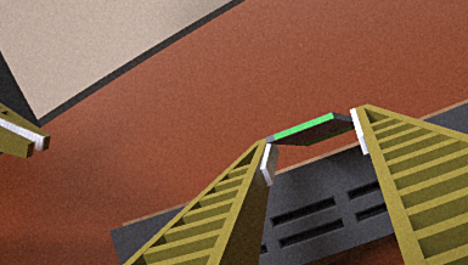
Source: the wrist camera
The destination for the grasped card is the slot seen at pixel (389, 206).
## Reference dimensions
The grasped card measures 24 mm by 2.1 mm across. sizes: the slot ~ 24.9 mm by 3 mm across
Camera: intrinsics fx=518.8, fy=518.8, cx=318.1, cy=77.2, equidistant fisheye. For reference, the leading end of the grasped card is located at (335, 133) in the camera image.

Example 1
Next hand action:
Tilt the grasped card's rear end 17 deg right, pivoting on its leading end. Move the grasped card 19.4 mm right and 27.3 mm down in the image. Then guide it straight in.

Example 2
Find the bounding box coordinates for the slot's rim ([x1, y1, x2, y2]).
[356, 190, 422, 221]

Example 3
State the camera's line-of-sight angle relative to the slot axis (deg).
7 deg

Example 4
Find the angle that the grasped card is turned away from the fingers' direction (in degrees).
30 deg

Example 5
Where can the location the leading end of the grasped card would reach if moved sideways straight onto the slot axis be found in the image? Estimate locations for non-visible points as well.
(389, 207)

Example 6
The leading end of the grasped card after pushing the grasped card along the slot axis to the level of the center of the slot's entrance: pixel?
(336, 133)

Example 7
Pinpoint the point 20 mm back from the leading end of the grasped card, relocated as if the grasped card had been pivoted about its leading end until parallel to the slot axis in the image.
(331, 131)
